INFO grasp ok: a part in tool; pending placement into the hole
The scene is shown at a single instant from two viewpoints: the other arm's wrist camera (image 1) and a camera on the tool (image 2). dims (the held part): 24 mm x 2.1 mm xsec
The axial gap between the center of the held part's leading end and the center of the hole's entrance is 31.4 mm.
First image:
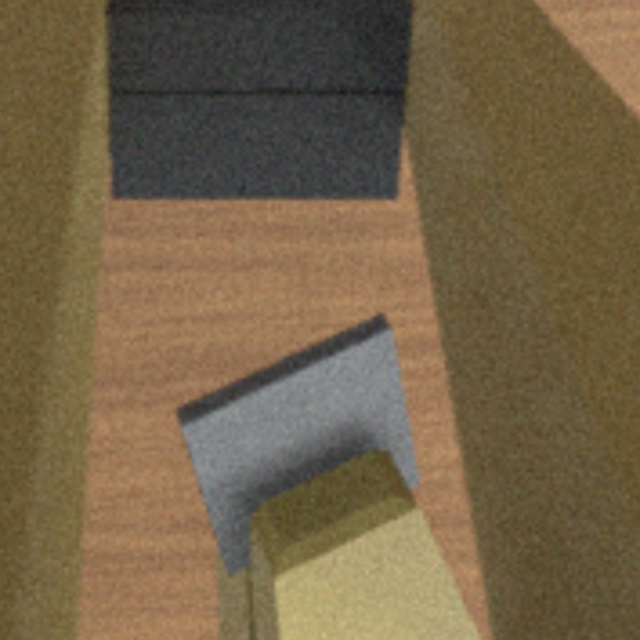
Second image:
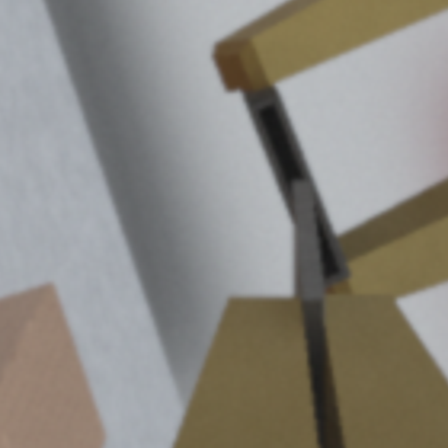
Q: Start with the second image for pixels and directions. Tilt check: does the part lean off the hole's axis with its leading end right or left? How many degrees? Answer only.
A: Right, 2°

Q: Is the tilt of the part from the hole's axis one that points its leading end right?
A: Yes

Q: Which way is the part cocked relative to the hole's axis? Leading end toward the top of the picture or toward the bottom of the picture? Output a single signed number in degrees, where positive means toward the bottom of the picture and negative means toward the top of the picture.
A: -11

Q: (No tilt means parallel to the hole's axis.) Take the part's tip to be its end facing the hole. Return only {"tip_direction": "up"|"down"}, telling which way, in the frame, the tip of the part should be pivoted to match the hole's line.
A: {"tip_direction": "down"}

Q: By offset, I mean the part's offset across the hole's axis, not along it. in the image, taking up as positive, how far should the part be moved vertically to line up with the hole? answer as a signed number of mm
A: +5.0 mm

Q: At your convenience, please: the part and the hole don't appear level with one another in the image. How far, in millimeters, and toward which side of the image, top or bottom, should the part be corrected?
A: Toward the top, 5.0 mm

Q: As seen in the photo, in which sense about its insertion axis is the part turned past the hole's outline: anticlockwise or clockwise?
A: clockwise

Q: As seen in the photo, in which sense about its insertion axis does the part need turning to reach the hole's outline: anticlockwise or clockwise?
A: anticlockwise
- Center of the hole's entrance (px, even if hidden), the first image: [253, 182]
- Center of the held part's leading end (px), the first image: [283, 367]
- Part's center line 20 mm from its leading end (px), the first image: [308, 467]
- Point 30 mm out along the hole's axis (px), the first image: [247, 390]
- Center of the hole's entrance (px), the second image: [299, 191]
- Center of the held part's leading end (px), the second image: [301, 279]
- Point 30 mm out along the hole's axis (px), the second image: [318, 234]
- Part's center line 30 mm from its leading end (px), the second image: [313, 405]
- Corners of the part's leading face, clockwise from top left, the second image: [292, 180], [310, 180], [311, 376], [293, 376]
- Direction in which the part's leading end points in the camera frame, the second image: [-0.02, -0.22, 0.97]
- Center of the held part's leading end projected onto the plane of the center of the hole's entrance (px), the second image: [284, 228]
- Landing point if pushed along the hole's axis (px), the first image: [292, 152]

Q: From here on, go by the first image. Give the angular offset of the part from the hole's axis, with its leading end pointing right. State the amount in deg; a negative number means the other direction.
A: -9

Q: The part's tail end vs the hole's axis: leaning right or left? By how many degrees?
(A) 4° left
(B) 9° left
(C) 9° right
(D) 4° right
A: C
